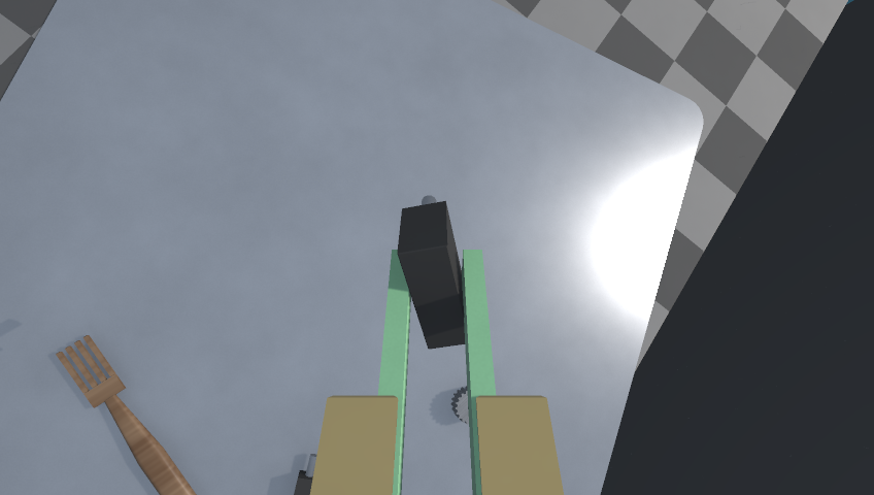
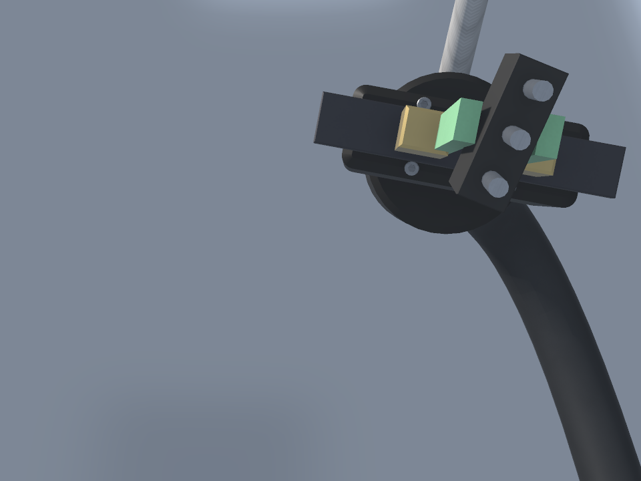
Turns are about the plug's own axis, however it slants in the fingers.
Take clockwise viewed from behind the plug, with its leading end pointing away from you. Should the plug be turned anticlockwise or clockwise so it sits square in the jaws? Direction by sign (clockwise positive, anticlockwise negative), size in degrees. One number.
12
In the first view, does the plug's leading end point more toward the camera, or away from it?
Away
